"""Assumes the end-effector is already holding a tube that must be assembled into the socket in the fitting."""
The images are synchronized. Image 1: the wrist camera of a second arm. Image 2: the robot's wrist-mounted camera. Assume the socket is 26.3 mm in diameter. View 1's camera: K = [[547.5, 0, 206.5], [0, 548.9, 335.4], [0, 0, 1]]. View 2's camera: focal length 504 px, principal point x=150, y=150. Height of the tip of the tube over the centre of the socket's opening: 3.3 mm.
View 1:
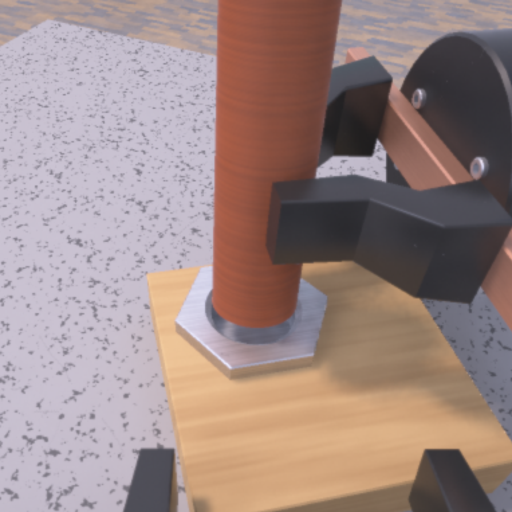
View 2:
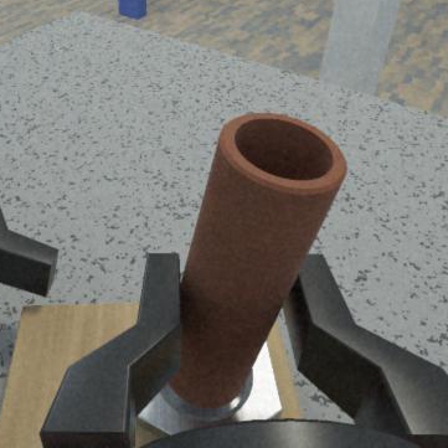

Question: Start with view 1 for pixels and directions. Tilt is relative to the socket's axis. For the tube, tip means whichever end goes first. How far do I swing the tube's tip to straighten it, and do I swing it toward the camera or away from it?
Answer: 8.0°, away from the camera

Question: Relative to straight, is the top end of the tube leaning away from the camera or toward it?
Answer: It leans 8.0 degrees away from the camera.

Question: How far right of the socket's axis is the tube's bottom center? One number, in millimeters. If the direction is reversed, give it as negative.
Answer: 0.0

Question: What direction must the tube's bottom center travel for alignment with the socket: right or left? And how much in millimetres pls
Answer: 0.0 mm

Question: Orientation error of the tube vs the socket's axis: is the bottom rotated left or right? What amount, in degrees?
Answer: right, 1.0°

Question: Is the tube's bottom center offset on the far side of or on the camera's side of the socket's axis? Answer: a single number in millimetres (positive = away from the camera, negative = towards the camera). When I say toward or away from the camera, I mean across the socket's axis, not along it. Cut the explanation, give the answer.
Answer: -0.1
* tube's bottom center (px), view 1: x=254, y=300
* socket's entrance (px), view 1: x=253, y=307
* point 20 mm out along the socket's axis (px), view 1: x=258, y=259
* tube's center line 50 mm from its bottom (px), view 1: x=267, y=139
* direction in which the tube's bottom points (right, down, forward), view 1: [-0.01, 0.75, 0.67]
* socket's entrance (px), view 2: x=203, y=370
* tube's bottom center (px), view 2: x=203, y=364
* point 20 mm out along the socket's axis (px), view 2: x=207, y=332
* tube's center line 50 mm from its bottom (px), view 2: x=243, y=257
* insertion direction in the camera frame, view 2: [0.01, 0.80, 0.60]
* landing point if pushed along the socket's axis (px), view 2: x=203, y=370
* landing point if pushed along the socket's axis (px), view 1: x=253, y=307

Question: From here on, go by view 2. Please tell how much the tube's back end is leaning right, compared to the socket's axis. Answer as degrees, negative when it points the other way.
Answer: 8.1
